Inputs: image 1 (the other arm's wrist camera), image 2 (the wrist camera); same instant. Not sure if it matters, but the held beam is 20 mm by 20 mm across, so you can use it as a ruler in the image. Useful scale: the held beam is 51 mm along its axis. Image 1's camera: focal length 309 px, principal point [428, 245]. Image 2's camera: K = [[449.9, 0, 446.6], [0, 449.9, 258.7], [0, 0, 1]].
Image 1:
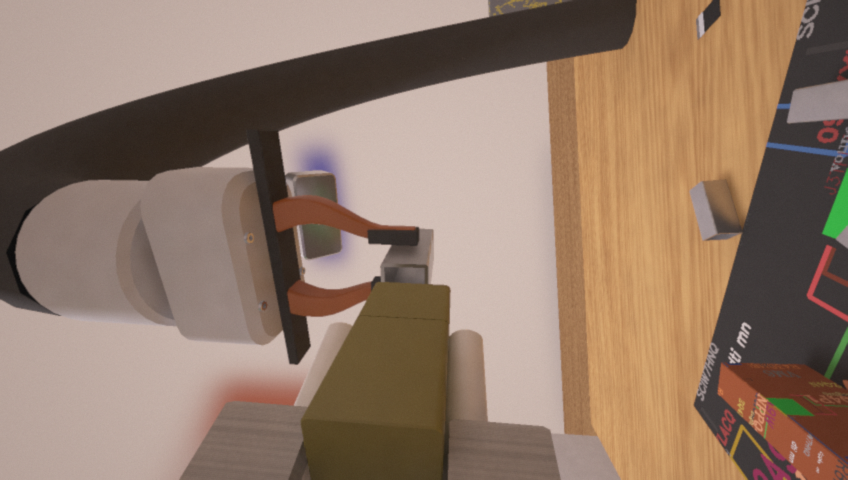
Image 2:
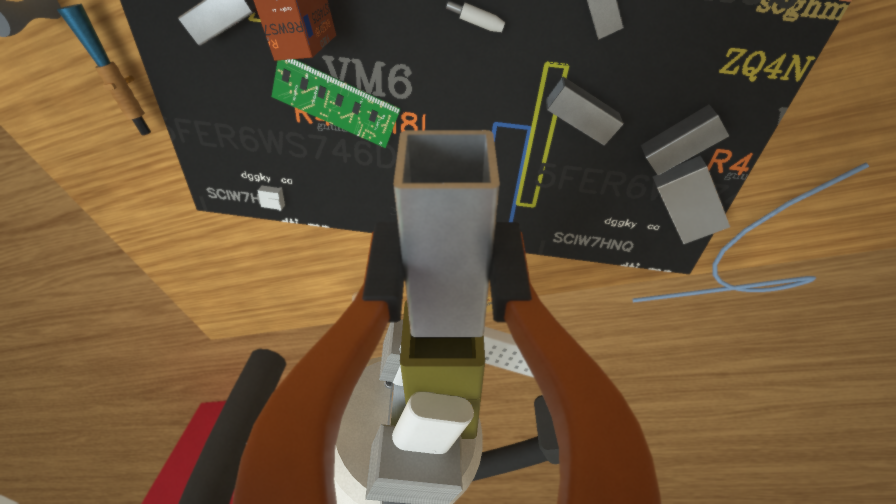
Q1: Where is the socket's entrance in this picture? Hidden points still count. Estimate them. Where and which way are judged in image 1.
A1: [412, 316]
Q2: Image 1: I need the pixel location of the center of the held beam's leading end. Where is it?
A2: [404, 285]
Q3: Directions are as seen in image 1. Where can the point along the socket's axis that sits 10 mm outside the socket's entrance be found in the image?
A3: [416, 302]
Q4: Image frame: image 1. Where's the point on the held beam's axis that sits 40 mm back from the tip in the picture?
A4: [414, 251]
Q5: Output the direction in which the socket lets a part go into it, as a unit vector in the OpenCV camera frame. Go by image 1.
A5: [-0.09, 0.34, -0.94]
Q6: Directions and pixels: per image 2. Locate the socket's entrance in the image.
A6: [442, 330]
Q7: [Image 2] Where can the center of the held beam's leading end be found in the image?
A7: [447, 307]
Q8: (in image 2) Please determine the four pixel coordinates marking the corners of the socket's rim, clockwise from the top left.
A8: [412, 305], [473, 305], [476, 358], [409, 358]
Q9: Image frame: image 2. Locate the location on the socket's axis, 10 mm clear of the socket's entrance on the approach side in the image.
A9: [442, 311]
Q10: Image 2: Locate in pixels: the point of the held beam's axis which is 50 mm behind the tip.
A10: [446, 159]
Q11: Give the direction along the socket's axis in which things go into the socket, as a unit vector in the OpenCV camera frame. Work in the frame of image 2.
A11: [0.00, 0.70, 0.72]
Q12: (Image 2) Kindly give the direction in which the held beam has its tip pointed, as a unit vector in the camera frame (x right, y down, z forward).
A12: [0.00, 0.68, 0.74]
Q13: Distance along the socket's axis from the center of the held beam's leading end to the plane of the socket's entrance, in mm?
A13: 20.3 mm
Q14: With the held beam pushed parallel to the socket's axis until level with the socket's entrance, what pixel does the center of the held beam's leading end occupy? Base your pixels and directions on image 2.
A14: [447, 346]
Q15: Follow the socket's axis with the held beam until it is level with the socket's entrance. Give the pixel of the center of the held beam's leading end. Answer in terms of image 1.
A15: [395, 312]
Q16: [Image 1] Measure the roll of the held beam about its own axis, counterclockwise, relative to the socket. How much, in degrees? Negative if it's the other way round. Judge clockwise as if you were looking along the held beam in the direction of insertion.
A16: 0
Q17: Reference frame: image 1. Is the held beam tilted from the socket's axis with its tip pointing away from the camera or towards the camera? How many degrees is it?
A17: towards, 1 deg
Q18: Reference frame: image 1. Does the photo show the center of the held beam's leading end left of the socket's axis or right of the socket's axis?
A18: left
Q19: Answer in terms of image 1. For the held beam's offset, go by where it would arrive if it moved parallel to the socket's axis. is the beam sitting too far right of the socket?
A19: no
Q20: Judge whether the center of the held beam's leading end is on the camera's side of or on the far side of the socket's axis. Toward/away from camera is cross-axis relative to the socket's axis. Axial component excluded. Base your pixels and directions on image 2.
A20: camera's side
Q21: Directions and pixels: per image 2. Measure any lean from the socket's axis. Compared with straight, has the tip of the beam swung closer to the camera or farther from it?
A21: farther
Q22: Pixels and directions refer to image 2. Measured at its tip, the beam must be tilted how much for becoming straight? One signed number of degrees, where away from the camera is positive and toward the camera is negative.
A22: -2°
